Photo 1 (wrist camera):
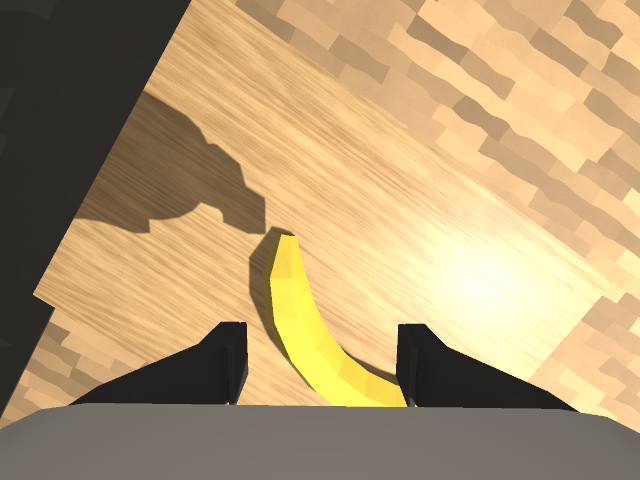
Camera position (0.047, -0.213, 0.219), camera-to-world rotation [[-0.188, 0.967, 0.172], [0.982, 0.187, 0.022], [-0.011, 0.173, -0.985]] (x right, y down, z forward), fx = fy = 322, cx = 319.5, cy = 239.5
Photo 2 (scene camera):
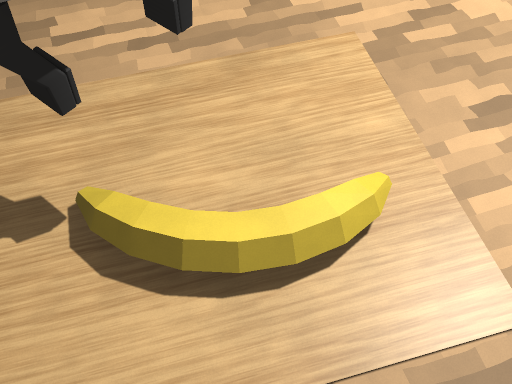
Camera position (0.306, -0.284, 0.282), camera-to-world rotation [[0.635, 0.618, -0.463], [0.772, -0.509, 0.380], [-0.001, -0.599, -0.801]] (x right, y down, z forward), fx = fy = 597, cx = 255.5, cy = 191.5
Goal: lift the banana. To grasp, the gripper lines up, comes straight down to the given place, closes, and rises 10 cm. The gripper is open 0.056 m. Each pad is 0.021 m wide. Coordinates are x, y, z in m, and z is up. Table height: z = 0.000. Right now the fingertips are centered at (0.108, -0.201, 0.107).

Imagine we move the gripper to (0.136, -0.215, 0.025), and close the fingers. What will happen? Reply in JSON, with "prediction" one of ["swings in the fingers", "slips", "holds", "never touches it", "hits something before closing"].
{"prediction": "slips"}

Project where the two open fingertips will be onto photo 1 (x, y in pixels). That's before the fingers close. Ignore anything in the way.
(249, 319) and (337, 320)
